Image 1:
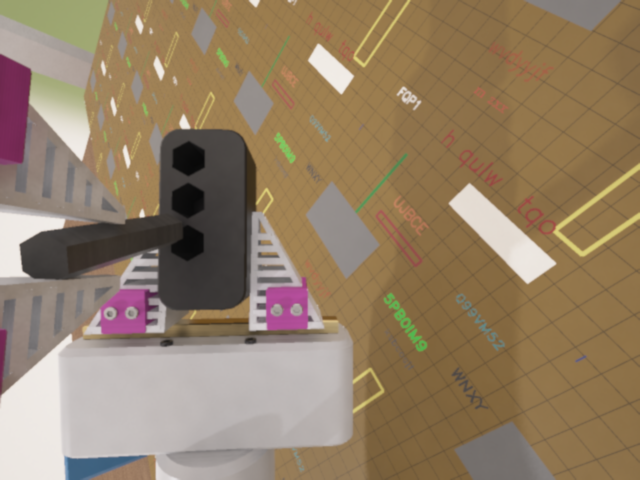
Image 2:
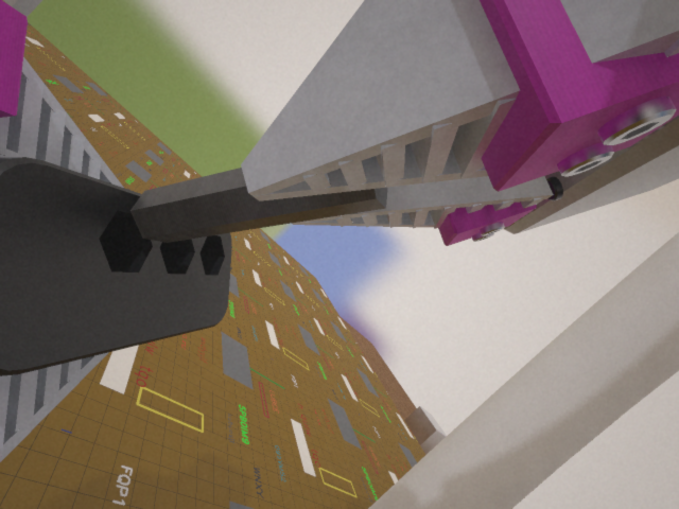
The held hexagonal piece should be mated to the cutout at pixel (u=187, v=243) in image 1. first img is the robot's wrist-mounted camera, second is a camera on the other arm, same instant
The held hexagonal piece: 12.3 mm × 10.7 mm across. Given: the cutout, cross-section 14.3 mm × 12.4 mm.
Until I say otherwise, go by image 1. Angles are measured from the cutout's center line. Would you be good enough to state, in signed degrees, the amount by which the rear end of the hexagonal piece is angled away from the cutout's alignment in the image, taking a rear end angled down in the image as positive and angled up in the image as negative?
+13°
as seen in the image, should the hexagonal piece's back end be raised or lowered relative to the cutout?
it should be raised.
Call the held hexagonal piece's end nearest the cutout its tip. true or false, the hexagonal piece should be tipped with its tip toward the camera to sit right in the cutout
false
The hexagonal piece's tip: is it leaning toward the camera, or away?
toward
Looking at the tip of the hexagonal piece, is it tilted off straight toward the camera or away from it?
Toward
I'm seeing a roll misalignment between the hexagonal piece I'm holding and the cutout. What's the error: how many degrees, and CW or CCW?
3° CW
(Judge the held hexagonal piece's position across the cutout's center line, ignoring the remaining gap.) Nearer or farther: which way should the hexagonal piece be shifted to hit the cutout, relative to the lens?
Nearer
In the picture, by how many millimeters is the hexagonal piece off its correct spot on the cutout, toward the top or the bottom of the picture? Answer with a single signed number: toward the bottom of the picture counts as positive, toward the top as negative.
-3.8 mm
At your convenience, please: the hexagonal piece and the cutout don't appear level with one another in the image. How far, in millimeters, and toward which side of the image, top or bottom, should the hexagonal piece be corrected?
Toward the bottom, 3.8 mm
